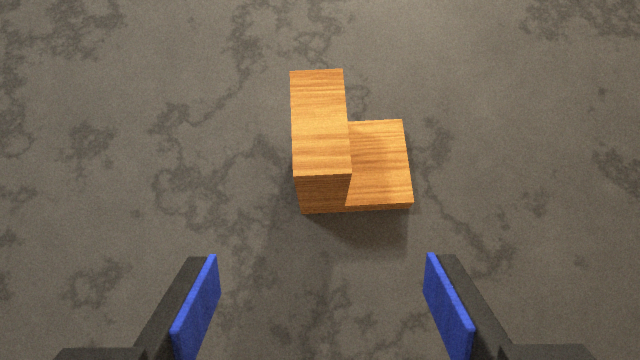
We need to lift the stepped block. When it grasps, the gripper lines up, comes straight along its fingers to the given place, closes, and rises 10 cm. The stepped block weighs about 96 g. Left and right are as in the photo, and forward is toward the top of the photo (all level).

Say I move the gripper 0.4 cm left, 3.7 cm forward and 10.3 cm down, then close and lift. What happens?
The fingers miss it, and close on air.
